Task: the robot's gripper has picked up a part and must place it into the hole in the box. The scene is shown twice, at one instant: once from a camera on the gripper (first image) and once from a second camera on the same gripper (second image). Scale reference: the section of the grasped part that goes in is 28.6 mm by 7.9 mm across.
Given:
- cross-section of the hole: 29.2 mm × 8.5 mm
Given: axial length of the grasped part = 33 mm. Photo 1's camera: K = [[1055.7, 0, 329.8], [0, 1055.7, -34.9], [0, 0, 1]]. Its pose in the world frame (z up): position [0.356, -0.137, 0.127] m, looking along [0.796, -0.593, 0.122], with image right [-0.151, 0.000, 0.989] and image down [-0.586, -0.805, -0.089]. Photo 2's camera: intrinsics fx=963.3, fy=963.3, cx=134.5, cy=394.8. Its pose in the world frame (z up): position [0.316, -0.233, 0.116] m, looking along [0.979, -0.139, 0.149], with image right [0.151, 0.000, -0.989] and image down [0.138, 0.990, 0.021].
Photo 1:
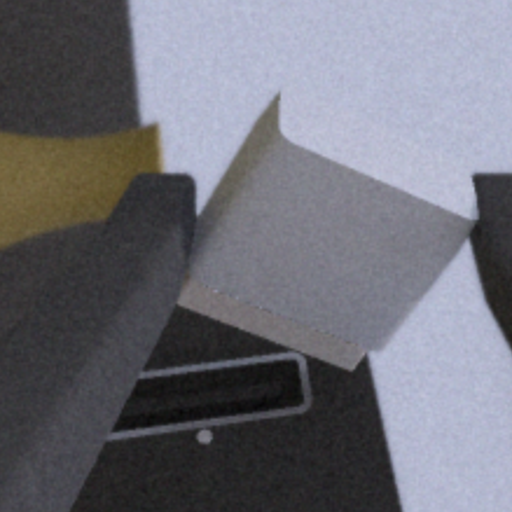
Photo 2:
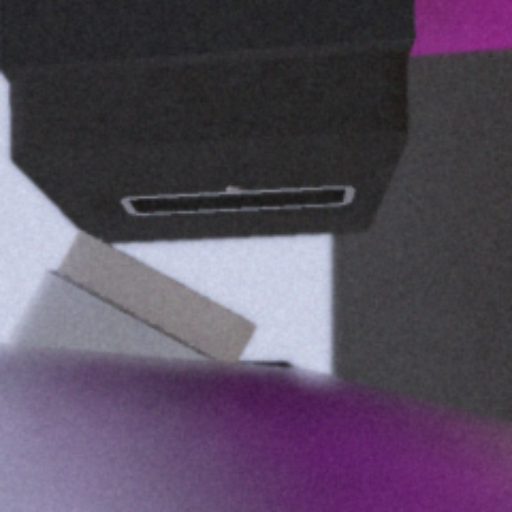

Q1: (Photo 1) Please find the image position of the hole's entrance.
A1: [202, 394]

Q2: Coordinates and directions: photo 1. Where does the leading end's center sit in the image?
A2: [266, 319]

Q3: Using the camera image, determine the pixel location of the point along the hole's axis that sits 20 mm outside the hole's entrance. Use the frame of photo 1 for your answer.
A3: [190, 299]

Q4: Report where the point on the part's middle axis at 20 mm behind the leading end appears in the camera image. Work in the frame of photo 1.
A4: [331, 222]

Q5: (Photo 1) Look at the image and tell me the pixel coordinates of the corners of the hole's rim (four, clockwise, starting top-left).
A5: [101, 384], [297, 357], [305, 405], [99, 434]

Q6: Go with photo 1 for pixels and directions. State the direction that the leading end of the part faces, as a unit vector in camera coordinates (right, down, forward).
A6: [-0.48, 0.79, 0.38]

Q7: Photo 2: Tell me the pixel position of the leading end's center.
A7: [167, 278]

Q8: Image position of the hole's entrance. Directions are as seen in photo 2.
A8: [237, 201]

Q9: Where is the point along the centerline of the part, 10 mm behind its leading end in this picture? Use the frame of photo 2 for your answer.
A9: [134, 339]

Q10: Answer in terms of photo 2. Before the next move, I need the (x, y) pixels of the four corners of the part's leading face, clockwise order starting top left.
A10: [78, 226], [258, 325], [252, 326], [82, 234]

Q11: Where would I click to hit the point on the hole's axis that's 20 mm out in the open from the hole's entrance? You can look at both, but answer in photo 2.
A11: [239, 345]

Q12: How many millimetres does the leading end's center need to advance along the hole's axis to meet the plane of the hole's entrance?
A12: 9.7 mm

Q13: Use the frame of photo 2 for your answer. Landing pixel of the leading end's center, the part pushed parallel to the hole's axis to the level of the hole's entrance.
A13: [166, 211]

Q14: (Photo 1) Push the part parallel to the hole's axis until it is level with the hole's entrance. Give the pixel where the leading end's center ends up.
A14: [269, 363]

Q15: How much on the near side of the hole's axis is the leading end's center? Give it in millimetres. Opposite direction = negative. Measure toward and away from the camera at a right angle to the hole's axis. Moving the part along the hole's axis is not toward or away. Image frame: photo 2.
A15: -4.7

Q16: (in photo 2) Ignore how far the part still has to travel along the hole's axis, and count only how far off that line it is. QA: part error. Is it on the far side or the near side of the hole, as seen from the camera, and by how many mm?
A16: Far side, 4.7 mm

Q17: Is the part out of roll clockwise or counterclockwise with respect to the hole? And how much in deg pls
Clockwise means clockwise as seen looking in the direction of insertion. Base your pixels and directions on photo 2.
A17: 9° clockwise

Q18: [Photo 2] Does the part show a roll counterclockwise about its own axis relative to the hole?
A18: no

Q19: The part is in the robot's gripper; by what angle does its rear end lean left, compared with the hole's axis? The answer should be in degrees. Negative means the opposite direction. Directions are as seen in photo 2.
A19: 30

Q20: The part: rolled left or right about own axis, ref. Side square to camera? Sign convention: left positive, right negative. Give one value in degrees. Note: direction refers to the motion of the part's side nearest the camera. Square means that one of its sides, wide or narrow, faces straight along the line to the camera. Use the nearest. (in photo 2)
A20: 2

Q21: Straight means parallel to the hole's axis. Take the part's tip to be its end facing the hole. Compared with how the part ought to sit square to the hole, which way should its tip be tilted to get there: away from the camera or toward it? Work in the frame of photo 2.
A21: Away from the camera

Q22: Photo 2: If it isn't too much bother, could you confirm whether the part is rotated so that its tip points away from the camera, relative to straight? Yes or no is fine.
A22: No
